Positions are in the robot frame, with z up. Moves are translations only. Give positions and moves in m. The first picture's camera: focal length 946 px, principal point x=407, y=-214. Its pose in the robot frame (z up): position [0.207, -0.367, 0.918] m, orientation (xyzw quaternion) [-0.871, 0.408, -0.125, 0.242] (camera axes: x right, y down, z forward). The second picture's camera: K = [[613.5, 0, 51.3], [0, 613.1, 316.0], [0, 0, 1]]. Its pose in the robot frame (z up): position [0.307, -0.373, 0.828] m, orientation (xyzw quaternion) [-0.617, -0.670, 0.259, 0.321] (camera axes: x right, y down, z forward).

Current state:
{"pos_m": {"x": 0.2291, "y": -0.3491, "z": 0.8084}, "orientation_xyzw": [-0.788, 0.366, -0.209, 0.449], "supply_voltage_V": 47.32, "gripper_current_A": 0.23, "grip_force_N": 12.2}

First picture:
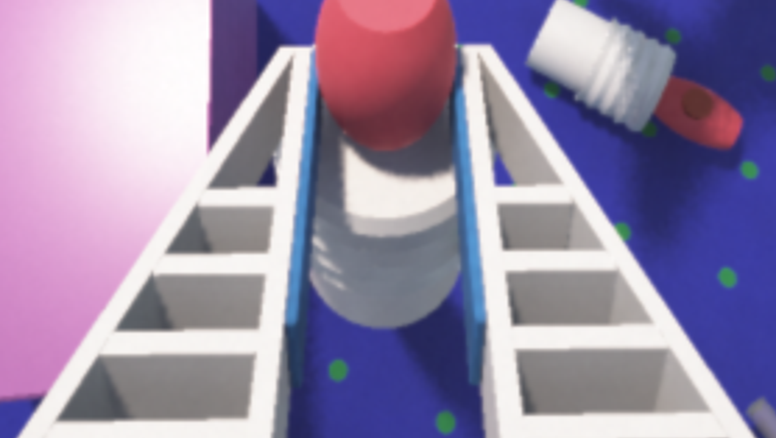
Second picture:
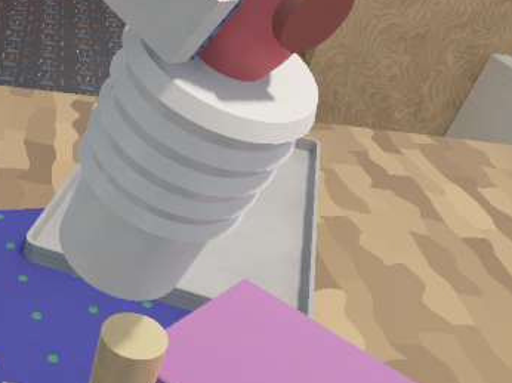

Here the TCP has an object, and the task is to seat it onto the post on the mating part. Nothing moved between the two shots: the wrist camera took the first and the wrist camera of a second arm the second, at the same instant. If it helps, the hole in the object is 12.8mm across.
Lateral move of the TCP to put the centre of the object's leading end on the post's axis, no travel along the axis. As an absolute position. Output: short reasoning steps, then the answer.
Now at {"x": 0.2291, "y": -0.3491, "z": 0.8084}
Move by {"x": 0.0076, "y": 0.0044, "z": 0.0000}
x: 0.2291 + 0.0076 = 0.2367
y: -0.3491 + 0.0044 = -0.3447
z: 0.8084 + 0.0000 = 0.8084
Final answer: {"x": 0.2367, "y": -0.3447, "z": 0.8084}
